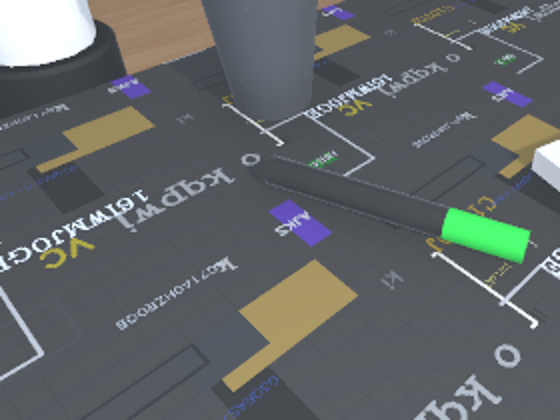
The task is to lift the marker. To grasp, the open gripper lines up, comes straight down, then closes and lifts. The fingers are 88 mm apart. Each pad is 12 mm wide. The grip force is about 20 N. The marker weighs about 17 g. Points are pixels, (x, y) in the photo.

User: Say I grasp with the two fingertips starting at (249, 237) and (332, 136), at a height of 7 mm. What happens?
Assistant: It's held firmly, and lifts cleanly.
